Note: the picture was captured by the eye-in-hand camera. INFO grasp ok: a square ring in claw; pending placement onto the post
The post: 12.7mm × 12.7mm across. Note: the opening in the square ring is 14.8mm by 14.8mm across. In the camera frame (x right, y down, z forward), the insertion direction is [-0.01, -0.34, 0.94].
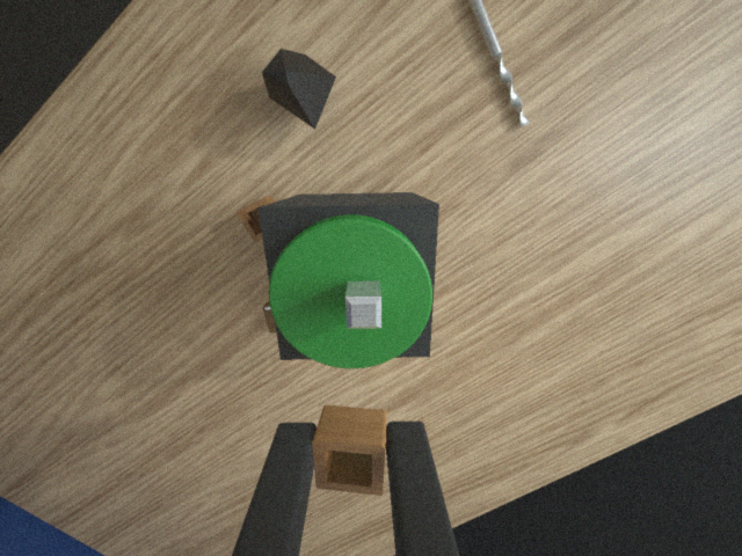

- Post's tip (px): (363,315)
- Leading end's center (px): (355,430)
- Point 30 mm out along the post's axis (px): (362,370)
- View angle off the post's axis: 27 degrees
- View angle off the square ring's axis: 50 degrees
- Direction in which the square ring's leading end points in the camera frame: [0.10, -0.36, 0.93]
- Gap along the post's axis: 12.3 mm
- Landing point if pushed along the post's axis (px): (356,404)

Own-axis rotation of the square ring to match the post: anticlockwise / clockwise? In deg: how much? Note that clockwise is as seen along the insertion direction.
Anticlockwise, 2 degrees

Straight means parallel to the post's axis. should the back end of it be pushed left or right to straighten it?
right

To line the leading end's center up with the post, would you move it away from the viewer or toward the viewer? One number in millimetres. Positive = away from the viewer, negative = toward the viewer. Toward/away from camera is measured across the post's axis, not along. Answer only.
-39.7

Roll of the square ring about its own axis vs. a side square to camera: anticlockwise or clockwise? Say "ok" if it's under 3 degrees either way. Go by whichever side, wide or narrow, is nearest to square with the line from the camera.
Anticlockwise
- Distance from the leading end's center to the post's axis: 39.8 mm
